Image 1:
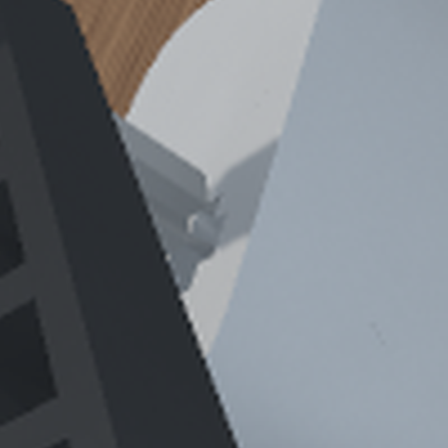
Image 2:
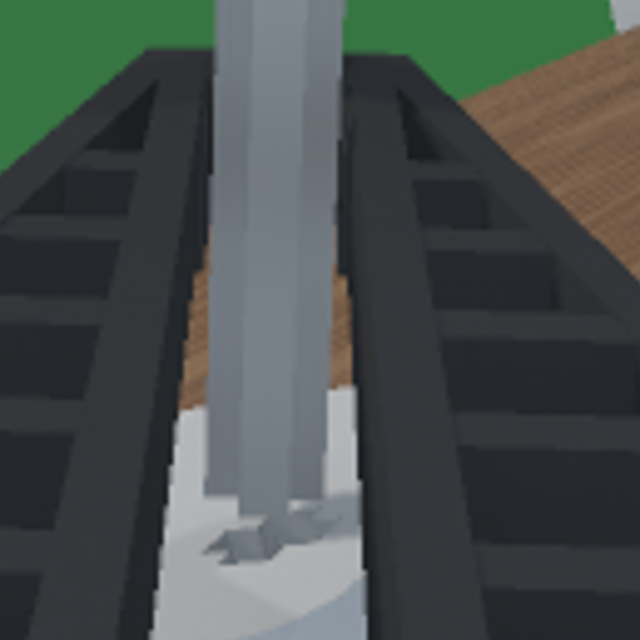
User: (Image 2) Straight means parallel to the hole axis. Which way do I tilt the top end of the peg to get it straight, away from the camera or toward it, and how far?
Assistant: Away from the camera, 14 degrees
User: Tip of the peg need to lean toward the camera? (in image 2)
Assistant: Yes
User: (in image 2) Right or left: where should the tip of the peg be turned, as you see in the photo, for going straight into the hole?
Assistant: right
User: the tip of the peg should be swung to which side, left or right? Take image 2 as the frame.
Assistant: right
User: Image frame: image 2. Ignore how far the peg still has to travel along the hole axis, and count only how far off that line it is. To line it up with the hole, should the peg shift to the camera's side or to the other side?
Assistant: the camera's side
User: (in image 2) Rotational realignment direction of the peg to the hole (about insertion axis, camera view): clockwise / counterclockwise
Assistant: clockwise
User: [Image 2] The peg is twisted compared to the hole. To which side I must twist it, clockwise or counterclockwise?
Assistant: Clockwise
